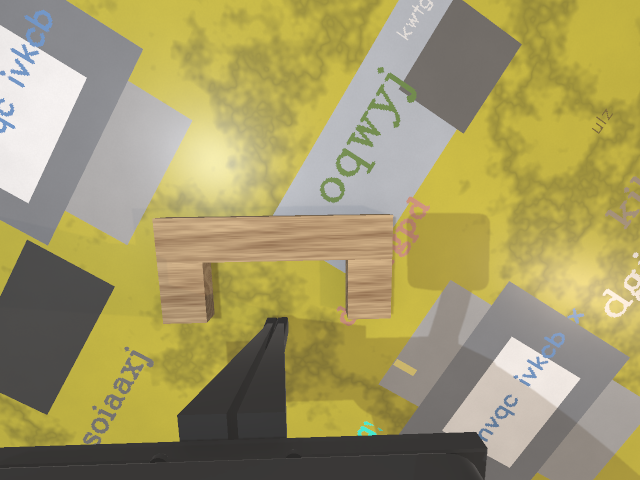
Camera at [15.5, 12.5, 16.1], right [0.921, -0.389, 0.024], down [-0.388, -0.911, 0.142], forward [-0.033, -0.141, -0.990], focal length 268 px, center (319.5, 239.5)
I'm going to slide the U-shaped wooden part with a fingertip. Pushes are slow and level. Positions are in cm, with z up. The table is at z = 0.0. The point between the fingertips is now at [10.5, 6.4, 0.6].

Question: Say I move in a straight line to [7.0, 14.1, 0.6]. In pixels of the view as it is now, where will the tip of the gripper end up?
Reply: [167, 232]

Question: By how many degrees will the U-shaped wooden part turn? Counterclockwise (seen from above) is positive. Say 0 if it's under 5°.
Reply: -17

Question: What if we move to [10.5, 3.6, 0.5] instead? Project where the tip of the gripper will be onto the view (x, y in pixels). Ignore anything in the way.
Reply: [296, 363]

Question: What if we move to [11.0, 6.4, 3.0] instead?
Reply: [280, 343]
